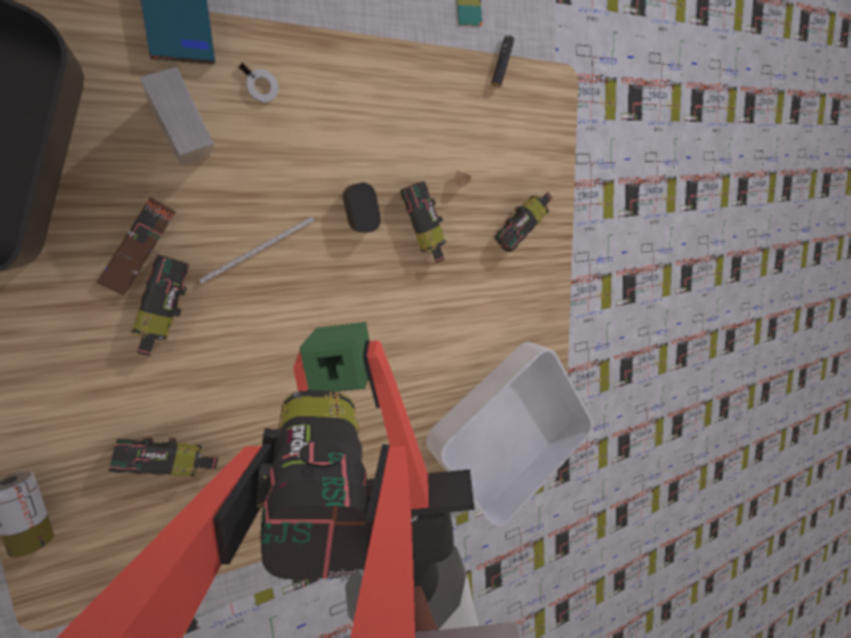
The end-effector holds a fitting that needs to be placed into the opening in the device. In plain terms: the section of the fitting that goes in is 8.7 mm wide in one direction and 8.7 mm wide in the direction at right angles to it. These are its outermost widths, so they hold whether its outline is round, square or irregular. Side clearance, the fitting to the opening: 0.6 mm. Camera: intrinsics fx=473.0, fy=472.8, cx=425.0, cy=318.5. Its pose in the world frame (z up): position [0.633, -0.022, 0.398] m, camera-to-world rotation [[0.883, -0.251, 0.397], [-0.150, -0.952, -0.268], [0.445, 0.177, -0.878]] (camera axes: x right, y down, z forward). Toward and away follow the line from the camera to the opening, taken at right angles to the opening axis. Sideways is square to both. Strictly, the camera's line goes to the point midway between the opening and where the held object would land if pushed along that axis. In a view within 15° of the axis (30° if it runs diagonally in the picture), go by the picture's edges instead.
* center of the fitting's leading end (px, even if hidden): (318, 401)
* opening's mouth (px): (331, 368)
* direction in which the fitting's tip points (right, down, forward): [-0.21, -0.24, 0.95]
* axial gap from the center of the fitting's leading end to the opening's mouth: 22.3 mm
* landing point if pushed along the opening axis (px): (332, 376)
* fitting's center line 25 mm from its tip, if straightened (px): (297, 438)
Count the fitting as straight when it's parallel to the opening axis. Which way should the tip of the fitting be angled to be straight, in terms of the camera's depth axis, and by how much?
Toward the camera, 8.5°
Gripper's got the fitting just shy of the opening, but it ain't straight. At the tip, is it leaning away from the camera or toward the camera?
Away
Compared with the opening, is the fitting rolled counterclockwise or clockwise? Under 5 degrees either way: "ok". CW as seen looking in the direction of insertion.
clockwise
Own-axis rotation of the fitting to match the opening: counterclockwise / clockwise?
counterclockwise
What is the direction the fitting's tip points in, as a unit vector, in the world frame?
[0.25, 0.01, -0.97]
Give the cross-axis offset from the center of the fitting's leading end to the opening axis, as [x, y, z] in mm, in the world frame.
[0.4, 3.3, 0.2]
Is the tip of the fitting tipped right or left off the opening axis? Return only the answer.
left
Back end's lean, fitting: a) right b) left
a
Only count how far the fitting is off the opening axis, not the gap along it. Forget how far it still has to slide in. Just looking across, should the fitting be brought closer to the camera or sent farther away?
closer
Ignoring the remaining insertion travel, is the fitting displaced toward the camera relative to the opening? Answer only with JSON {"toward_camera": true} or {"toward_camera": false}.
{"toward_camera": false}
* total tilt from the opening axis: 14.0 degrees
